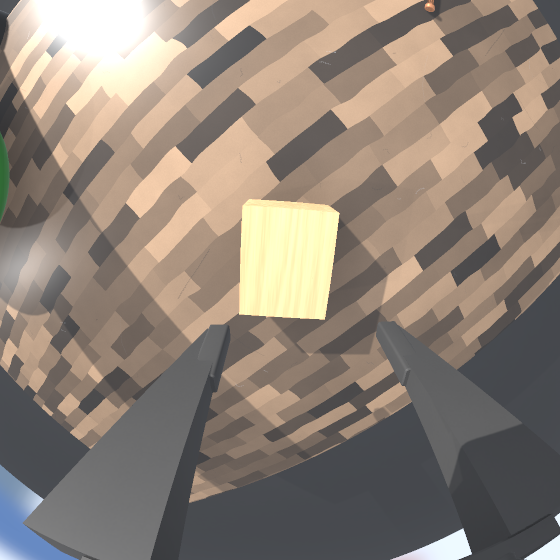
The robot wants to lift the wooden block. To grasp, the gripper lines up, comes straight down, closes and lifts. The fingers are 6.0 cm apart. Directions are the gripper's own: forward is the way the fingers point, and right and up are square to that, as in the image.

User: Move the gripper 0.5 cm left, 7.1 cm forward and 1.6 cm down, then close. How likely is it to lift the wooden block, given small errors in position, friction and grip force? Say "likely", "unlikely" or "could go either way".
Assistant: could go either way

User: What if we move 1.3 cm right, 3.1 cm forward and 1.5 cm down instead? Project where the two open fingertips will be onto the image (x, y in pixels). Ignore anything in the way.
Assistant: (265, 326) and (377, 323)

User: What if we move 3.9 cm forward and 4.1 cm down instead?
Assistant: (246, 356) and (347, 354)
